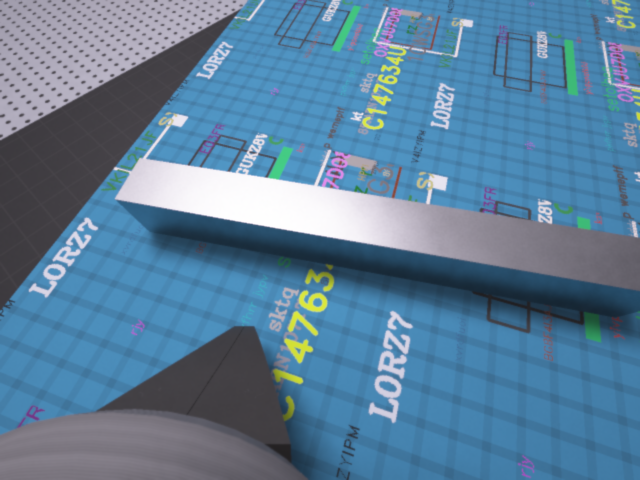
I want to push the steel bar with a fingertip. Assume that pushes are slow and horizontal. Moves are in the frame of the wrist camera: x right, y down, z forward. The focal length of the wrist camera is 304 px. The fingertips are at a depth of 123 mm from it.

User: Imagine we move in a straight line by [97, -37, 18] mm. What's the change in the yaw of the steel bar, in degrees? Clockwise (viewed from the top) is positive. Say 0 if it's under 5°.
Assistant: -9
